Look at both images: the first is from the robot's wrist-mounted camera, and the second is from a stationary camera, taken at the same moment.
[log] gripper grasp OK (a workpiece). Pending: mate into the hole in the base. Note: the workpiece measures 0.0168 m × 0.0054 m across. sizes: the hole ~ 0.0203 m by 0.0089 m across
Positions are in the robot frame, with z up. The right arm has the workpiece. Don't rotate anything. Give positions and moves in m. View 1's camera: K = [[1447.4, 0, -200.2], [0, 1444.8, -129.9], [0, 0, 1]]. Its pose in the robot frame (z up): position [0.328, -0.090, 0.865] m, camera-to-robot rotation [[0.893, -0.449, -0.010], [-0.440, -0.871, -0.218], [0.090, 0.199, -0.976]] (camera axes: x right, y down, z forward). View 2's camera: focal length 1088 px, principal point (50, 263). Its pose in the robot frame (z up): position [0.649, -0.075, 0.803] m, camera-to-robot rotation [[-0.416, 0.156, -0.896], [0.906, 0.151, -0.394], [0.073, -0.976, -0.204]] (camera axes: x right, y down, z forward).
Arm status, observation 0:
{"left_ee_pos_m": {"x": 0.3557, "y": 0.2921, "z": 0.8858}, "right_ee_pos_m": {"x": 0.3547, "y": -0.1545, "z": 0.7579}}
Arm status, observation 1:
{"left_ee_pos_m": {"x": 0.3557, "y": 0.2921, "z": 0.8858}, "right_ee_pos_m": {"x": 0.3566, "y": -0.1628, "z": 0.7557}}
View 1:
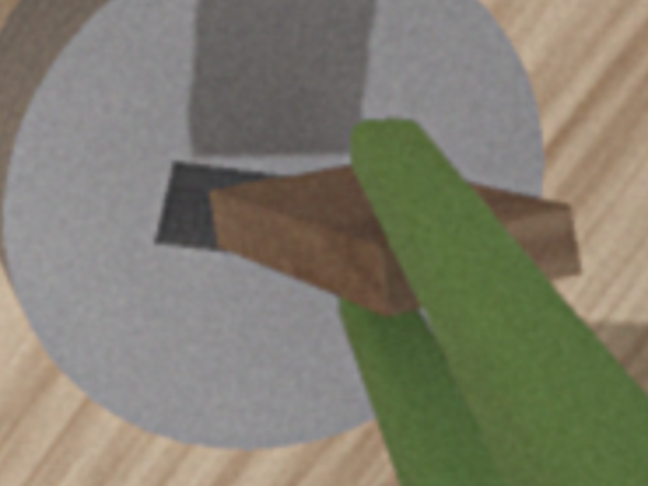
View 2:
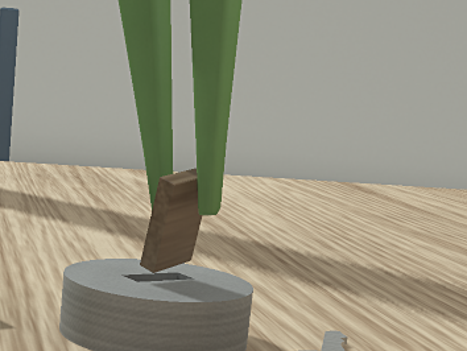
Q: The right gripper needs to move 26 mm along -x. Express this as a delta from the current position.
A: {"x": -0.0260, "y": 0.0000, "z": 0.0000}
